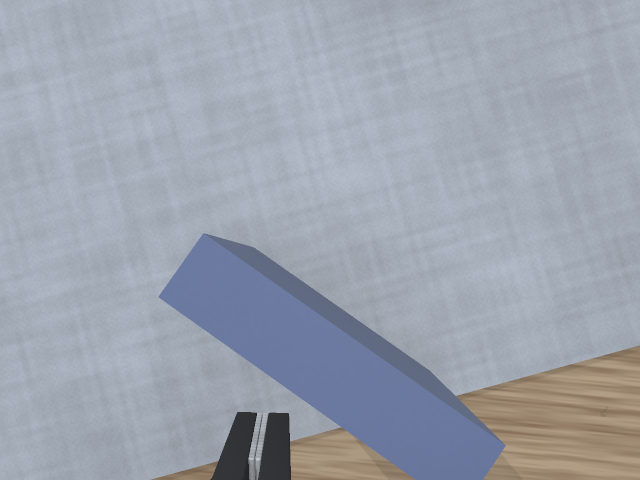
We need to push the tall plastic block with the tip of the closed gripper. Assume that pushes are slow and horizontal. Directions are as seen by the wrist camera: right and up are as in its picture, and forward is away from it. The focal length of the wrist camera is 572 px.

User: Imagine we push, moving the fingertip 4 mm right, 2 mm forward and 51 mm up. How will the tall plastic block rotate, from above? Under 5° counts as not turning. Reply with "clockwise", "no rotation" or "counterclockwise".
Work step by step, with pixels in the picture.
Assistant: The push goes from [263, 444] to [281, 255].
In the picture, it goes mostly up.
The center of mass is at [329, 343]. Projected to the push's height, it's at [328, 333].
The push's line passes left of the center of mass.
Pushing up, left of the center of mass, turns it clockwise.
Answer: clockwise

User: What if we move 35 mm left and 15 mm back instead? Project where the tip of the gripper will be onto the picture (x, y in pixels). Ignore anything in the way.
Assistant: [113, 467]
